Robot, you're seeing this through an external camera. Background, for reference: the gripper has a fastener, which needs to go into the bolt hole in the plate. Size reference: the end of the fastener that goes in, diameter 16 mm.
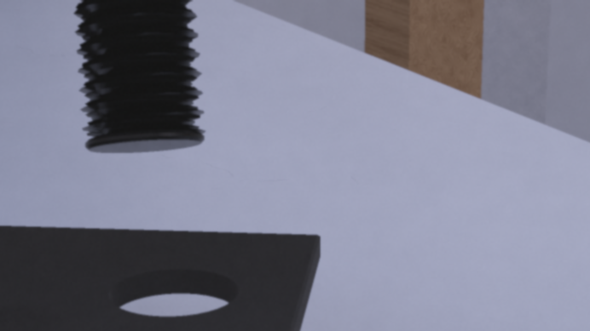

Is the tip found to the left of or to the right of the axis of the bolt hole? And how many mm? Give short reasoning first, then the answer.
Tip at (145, 146), bolt hole at (174, 291)
Gap along the axis ≈ 18.6 mm
Pushed straight in, it lands at (150, 280)
Its miss has a component of 22.7 px to the left
Scale that way ≈ 7.65 px/mm
Offset = 22.7 / 7.65 = 3.0 mm
So: 3.0 mm left
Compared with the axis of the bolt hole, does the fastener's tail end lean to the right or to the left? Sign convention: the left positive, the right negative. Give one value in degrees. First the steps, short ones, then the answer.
Tip at (145, 146)
10 mm back along its center line: (139, 70)
If it were straight, that would be at (142, 71)
The difference has a component of 2.8 px to the left
At about 7.88 px/mm, that's 2.8 / 7.88 = 0.4 mm
Its tail end leans asin(0.4 / 10) = 2° that way, so its tip points to the right
So: 2
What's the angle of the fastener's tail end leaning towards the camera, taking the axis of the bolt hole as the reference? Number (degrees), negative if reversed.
-22
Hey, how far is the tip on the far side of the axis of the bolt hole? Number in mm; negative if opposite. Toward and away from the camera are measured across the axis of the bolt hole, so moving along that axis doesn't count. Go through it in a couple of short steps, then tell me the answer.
Tip at (145, 146), bolt hole at (174, 291)
Gap along the axis ≈ 18.6 mm
Pushed straight in, it lands at (150, 280)
Its miss has a component of 11.8 px further from the camera
Scale that way ≈ 2.72 px/mm
Offset = 11.8 / 2.72 = 4.3 mm
So: 4.3
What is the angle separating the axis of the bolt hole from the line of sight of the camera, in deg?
69
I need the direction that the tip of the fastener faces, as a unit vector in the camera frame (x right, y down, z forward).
[0.08, 1.00, -0.04]
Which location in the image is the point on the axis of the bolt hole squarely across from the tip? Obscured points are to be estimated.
(169, 155)
